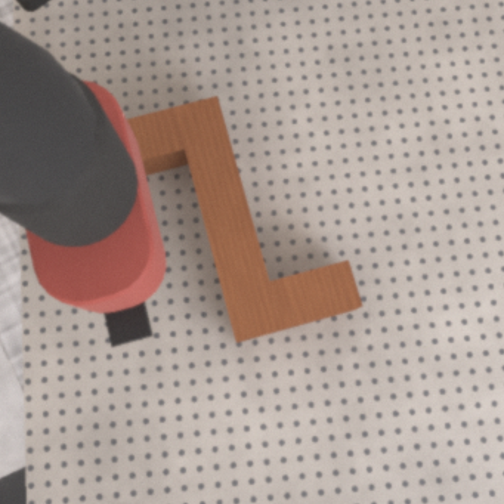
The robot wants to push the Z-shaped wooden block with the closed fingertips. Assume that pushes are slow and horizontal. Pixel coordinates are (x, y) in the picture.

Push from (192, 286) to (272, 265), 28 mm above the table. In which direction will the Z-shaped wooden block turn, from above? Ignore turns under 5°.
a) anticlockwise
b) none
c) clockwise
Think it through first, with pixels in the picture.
In the picture, it goes mostly right.
The center of mass is at (227, 219). Projected to the push's height, it's at (226, 215).
The push's line passes below the center of mass.
Pushing right, below the center of mass, turns it counterclockwise.
Answer: a
